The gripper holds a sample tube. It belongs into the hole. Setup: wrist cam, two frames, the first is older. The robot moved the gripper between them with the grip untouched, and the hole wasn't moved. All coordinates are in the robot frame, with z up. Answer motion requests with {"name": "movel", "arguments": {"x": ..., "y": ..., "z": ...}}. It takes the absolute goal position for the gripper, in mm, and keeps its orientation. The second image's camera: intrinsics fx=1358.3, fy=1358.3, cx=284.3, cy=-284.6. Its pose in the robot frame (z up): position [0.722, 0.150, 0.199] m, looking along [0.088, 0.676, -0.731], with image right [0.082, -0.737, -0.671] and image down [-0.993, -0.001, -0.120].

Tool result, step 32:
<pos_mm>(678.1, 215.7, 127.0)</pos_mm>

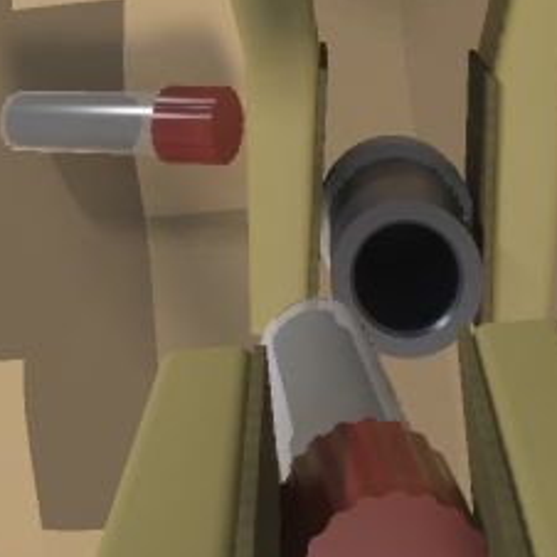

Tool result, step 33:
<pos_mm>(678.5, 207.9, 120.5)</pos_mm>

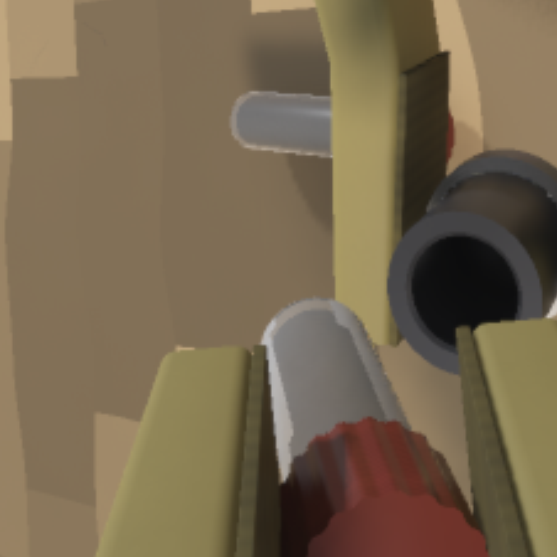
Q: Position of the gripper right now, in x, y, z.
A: (678.5, 207.9, 120.5)
